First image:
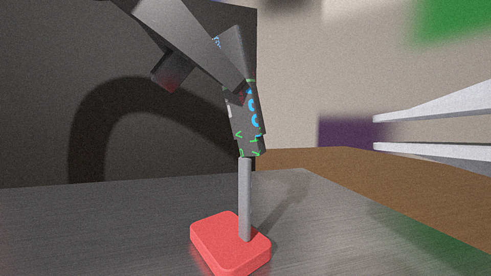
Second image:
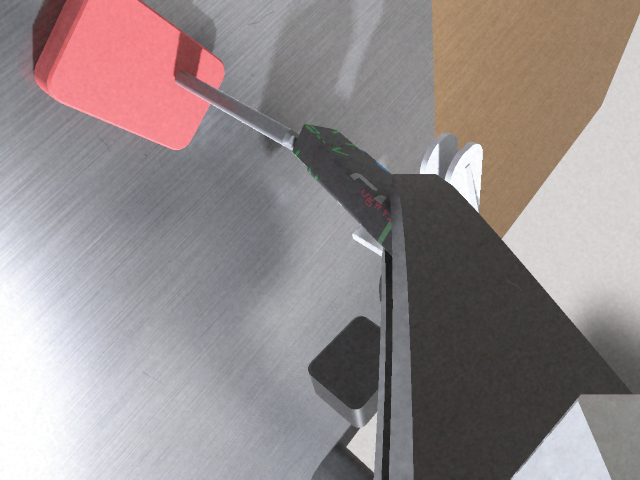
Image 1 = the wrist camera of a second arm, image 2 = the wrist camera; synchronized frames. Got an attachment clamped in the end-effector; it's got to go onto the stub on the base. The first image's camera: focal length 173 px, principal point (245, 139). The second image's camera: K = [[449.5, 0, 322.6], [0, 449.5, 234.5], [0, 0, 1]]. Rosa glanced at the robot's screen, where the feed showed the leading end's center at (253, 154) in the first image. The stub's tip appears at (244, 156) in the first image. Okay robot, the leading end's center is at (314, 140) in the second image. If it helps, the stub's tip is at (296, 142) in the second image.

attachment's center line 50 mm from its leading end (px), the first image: (236, 73)
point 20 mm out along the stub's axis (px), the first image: (245, 125)
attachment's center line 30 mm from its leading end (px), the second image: (378, 198)
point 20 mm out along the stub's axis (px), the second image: (348, 171)
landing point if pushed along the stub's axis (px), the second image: (310, 138)
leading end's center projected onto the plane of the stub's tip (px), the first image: (253, 157)
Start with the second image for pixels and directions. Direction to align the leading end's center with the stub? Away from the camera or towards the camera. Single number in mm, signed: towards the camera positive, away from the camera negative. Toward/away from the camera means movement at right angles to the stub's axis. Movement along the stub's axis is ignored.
4.8
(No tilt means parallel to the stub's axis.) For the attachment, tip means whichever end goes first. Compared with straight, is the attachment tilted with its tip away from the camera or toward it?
It's tilted with its tip away from the camera.
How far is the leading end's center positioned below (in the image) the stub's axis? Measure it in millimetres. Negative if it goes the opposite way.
-3.2
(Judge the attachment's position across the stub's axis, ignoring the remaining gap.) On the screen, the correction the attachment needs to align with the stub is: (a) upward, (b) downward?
(b) downward
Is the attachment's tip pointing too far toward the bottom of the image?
No
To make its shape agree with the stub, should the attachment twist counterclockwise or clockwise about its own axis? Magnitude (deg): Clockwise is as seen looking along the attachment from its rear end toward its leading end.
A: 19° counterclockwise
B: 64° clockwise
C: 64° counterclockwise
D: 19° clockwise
D
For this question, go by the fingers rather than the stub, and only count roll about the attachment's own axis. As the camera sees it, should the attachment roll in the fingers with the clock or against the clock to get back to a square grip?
against the clock
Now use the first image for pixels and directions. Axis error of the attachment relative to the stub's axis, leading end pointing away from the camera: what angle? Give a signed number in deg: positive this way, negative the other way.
2
